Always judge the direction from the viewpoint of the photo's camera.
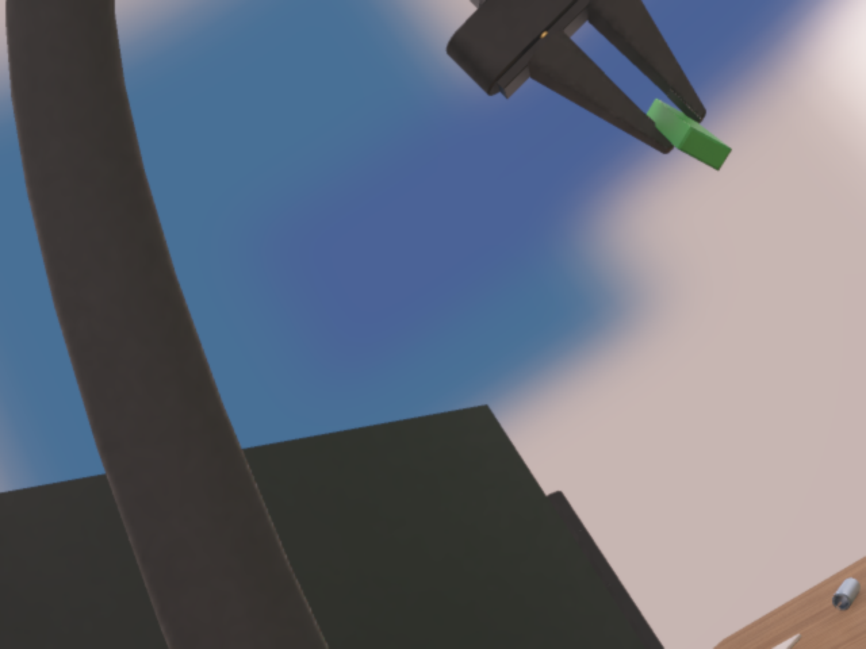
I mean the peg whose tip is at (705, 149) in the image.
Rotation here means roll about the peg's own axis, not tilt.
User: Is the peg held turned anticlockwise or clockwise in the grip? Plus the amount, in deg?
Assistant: 19° anticlockwise
